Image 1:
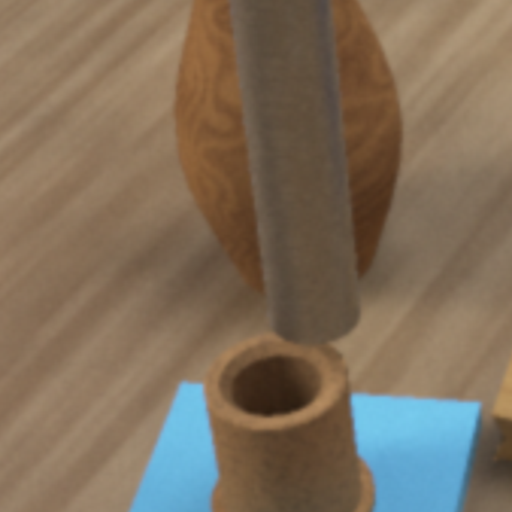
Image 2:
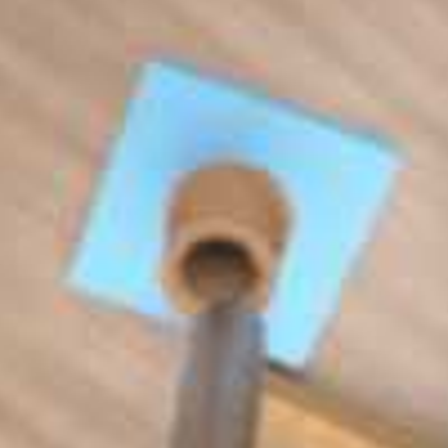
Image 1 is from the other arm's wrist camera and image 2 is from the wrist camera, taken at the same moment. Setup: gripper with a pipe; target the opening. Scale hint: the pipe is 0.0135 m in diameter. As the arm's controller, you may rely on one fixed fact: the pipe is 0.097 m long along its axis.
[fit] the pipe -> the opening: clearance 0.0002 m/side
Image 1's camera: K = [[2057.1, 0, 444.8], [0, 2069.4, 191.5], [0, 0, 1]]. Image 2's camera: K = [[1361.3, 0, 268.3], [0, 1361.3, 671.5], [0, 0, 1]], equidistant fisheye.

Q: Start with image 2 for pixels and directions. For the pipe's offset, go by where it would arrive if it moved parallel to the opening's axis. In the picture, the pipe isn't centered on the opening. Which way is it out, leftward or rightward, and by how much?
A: Rightward, 3.7 mm
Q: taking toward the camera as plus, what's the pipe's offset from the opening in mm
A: -6.7 mm
